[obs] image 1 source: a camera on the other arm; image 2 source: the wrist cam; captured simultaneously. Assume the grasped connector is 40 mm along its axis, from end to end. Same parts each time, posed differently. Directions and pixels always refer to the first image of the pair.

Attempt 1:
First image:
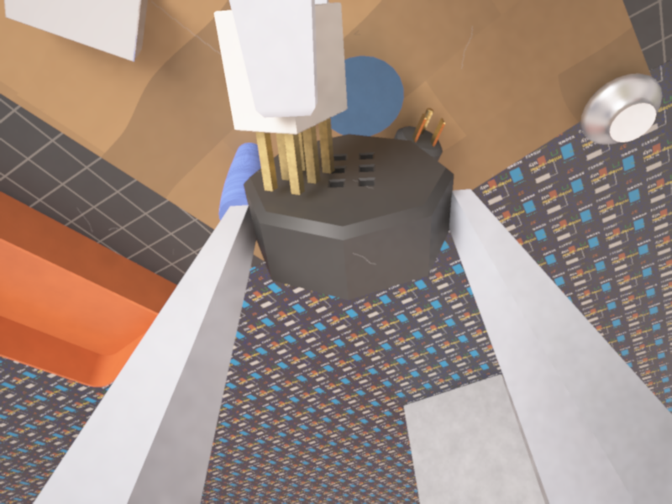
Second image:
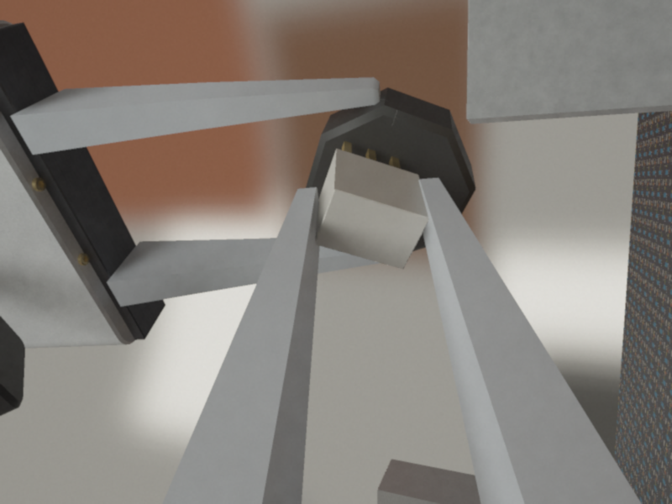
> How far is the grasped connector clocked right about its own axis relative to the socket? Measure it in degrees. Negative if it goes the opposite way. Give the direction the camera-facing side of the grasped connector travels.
-23.9
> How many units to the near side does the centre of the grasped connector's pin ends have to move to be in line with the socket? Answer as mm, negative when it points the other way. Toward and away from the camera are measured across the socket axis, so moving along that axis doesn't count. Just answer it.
-6.5
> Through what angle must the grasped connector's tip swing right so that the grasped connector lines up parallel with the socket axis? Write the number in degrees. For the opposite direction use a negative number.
+0.9
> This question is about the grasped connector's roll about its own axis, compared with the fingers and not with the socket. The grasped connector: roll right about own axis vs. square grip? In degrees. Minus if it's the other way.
-23.9
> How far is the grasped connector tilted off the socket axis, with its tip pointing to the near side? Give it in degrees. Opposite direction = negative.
+7.5
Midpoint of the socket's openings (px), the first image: (352, 168)

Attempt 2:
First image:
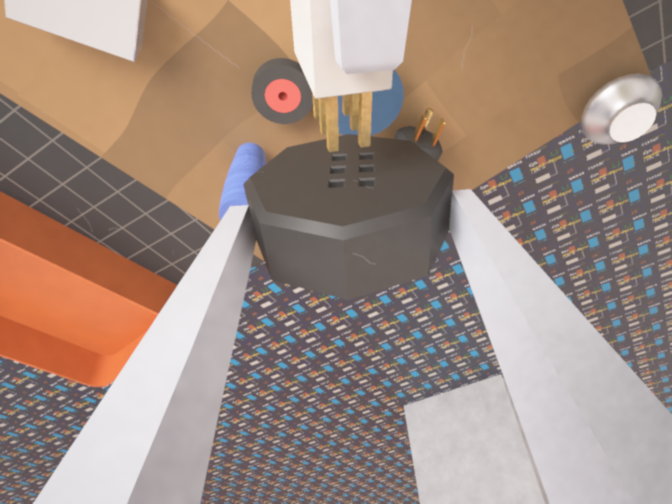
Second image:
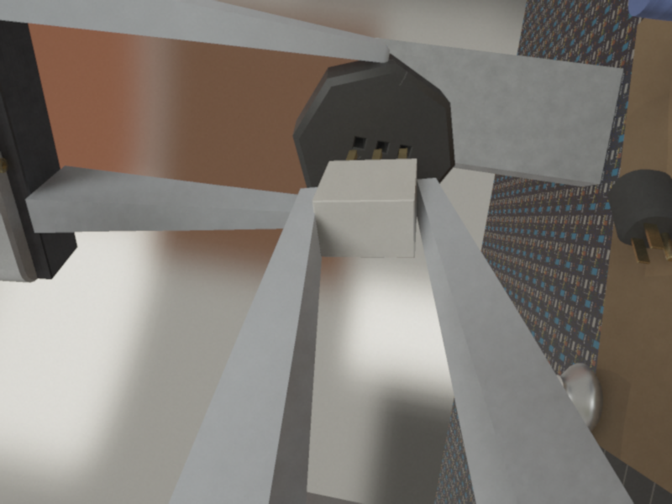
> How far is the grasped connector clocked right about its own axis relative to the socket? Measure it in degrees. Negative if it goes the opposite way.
+16.0
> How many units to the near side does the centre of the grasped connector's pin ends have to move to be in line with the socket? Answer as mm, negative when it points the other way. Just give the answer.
-1.7
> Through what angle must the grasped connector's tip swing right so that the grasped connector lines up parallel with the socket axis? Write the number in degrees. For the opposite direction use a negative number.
+3.3
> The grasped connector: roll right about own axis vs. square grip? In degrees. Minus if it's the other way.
+0.1
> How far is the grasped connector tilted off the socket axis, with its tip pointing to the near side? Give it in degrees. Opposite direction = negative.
-9.1
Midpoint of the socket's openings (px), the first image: (352, 168)

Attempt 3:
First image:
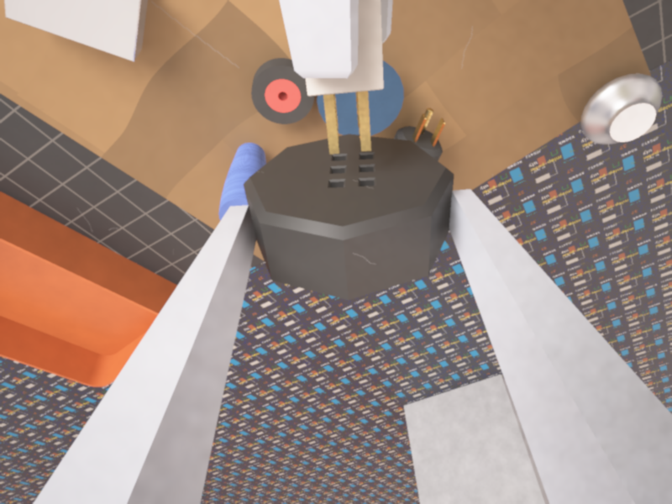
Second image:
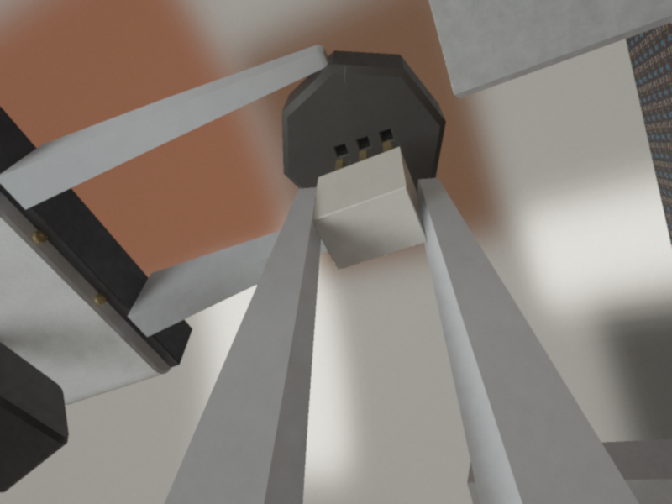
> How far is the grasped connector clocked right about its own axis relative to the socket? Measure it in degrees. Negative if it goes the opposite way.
+3.5
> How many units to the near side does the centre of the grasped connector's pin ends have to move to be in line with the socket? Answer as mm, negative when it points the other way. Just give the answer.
+0.2
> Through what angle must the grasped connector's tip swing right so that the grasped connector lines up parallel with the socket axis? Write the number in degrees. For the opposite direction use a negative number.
-0.8
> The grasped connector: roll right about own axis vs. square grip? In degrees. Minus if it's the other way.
+17.8
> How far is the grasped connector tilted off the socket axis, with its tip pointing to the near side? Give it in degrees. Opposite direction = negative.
+0.2
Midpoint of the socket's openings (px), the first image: (352, 168)
